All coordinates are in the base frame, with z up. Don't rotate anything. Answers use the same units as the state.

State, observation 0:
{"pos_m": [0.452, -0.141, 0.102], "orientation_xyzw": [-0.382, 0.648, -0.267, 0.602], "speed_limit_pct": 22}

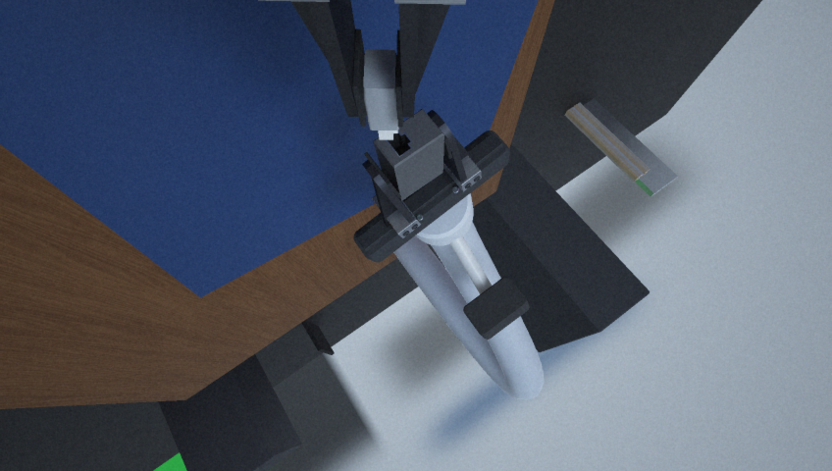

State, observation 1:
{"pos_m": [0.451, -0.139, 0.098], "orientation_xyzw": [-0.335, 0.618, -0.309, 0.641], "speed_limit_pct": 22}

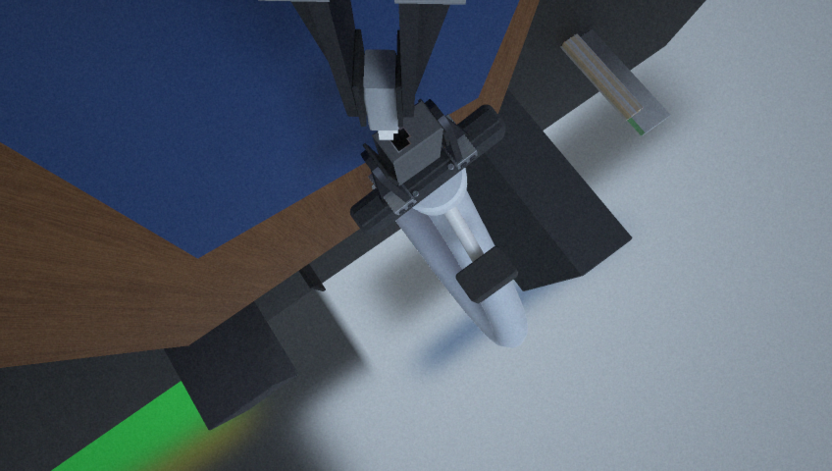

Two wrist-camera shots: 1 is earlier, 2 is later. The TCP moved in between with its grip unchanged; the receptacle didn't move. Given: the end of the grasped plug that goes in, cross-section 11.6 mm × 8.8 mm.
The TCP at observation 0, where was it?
[0.452, -0.141, 0.102]
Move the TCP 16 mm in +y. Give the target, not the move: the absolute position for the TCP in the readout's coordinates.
[0.451, -0.123, 0.098]
